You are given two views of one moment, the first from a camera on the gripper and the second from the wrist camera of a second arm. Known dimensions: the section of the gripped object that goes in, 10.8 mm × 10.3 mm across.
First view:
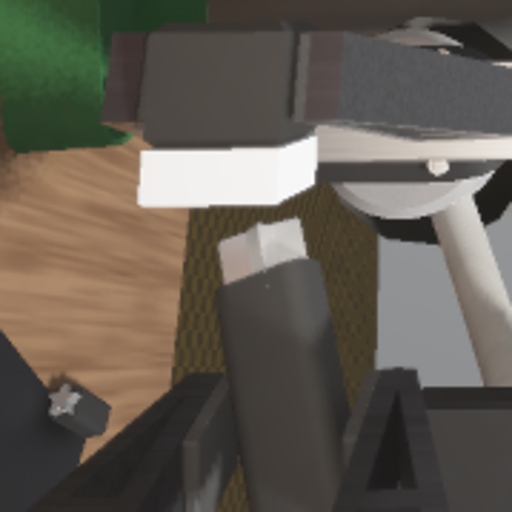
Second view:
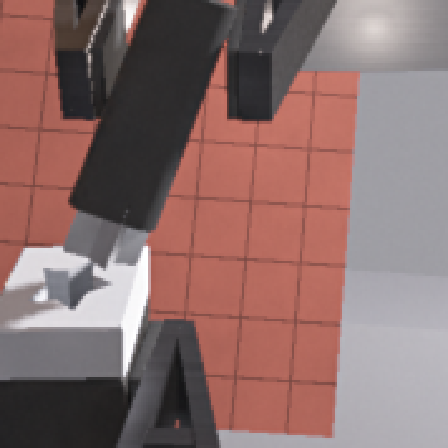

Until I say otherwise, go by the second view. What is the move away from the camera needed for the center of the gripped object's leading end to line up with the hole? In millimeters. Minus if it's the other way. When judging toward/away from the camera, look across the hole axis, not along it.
2

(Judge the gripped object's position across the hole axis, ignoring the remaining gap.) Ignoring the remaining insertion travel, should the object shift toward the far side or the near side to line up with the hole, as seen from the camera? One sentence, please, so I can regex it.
It should shift toward the far side.

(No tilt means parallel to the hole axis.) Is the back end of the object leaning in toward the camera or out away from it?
away

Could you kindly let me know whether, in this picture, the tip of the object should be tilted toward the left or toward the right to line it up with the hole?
The tip should be tilted toward the right.

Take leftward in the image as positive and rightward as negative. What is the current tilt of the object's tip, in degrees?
23.1°
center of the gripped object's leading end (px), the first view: [260, 232]
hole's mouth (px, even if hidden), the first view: [231, 195]
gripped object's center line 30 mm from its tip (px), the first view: [303, 469]
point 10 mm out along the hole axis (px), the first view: [227, 270]
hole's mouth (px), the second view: [70, 284]
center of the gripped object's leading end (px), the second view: [97, 253]
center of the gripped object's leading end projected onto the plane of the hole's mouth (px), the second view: [98, 287]
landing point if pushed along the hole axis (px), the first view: [262, 194]
